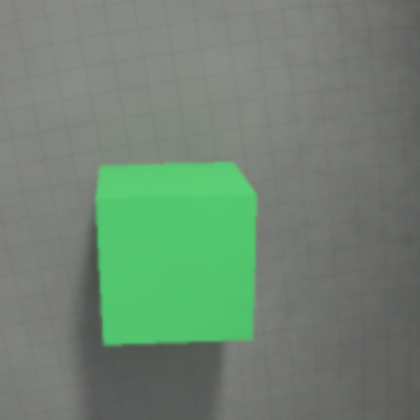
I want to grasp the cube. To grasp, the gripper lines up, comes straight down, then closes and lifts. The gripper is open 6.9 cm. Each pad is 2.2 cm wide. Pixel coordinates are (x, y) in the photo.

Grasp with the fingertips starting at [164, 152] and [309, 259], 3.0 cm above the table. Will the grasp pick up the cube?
No
